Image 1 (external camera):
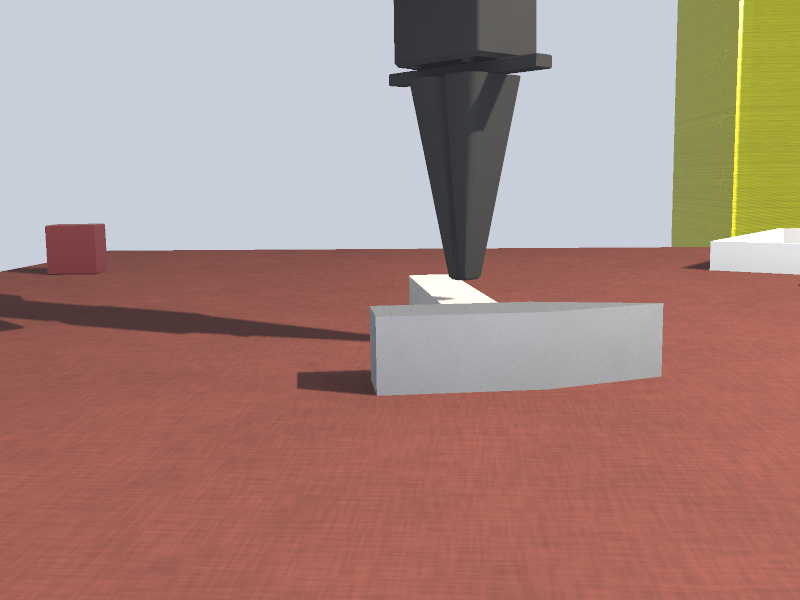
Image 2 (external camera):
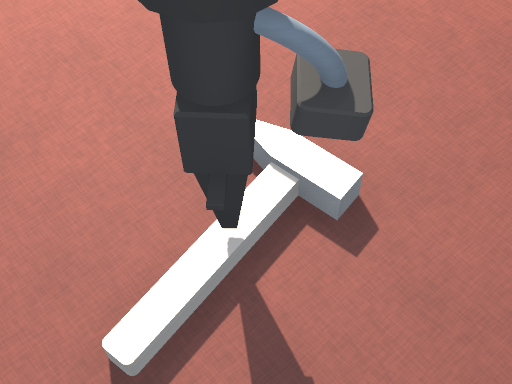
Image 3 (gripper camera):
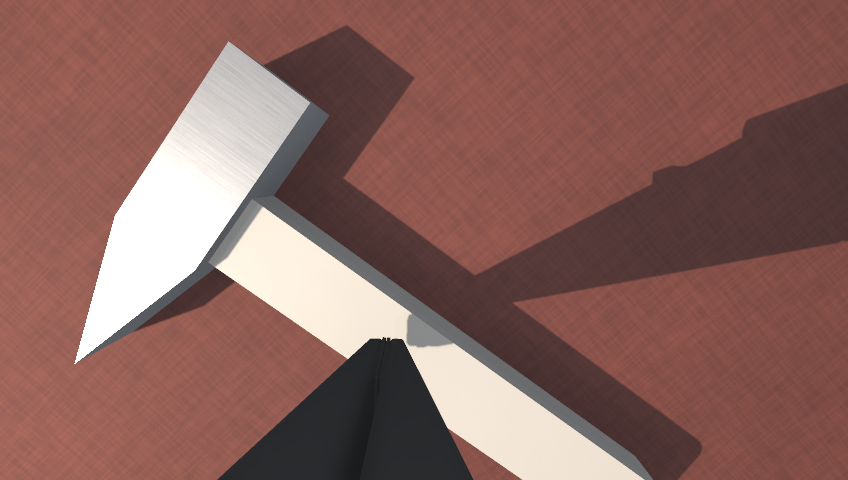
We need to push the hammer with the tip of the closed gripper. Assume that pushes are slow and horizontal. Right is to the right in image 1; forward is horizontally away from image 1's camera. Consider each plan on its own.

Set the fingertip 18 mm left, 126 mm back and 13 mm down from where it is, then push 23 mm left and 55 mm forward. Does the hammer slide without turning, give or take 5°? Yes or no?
No

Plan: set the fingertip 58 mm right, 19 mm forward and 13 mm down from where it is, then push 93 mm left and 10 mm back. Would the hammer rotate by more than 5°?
Yes.

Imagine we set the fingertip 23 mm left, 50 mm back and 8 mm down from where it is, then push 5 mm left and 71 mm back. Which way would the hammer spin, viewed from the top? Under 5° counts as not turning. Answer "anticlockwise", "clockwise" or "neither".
anticlockwise

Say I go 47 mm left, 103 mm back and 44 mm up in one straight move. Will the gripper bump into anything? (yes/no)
no

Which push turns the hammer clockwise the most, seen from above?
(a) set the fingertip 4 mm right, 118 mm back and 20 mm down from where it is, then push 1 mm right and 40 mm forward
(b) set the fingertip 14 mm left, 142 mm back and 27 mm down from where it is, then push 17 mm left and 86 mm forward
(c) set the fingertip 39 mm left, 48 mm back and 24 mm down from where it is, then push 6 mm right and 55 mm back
(b)

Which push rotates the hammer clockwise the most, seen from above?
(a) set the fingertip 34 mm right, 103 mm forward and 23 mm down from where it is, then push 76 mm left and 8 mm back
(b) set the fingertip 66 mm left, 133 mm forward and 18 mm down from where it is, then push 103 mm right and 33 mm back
(b)

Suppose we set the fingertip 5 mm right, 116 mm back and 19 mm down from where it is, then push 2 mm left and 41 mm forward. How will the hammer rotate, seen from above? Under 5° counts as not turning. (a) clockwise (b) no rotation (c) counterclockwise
b

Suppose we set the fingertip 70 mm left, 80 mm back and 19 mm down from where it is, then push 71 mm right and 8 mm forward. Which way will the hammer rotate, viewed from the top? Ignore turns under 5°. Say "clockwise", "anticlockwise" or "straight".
straight

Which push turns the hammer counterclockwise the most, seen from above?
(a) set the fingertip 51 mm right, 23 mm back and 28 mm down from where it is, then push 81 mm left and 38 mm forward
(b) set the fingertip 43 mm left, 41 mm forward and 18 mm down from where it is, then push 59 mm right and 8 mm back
(a)
